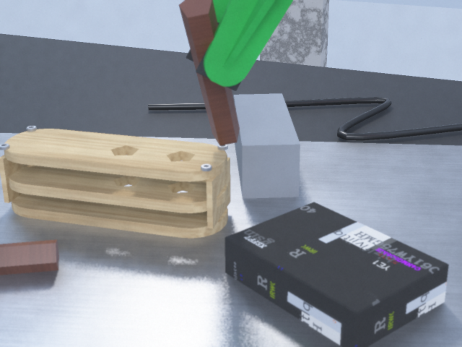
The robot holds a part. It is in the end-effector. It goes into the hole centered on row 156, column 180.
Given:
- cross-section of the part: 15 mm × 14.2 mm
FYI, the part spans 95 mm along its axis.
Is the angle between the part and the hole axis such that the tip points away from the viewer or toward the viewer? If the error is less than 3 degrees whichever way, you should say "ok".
Away
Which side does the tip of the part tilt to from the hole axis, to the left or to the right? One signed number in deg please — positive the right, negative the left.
9
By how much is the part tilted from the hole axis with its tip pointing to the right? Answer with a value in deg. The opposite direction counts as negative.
9
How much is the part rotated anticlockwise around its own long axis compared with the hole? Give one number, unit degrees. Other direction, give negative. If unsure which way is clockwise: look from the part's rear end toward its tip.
4
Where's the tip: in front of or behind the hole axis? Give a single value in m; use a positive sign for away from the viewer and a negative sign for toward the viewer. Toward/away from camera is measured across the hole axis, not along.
0.011
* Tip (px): [226, 134]
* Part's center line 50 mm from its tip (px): [212, 73]
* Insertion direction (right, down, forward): [0.01, 0.92, 0.40]
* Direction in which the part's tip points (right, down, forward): [0.13, 0.55, 0.83]
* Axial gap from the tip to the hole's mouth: 0.007 m
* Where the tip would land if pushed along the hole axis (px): [226, 147]
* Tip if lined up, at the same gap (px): [180, 143]
